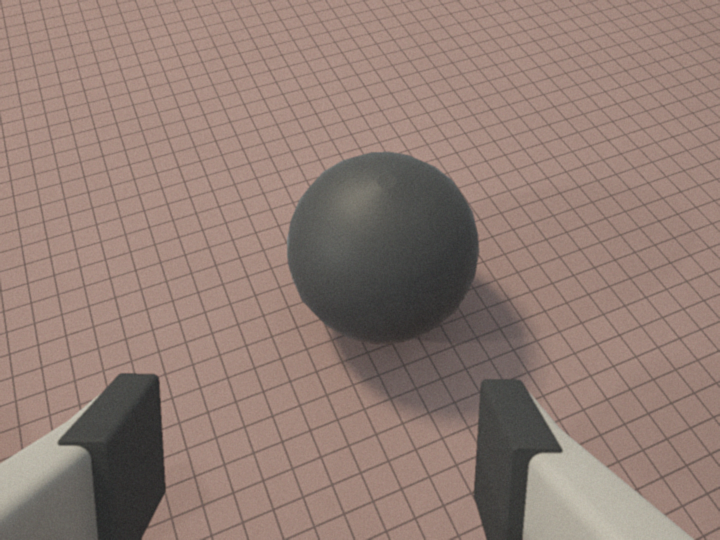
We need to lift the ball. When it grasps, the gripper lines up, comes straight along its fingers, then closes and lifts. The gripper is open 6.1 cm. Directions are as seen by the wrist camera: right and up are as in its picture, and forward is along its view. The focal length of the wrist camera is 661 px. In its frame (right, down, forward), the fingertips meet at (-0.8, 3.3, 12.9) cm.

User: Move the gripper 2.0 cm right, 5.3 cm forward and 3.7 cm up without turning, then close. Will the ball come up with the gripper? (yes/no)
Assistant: no

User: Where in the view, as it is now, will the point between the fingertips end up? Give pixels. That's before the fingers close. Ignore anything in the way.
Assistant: (404, 254)

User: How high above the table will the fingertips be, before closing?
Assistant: 4.4 cm
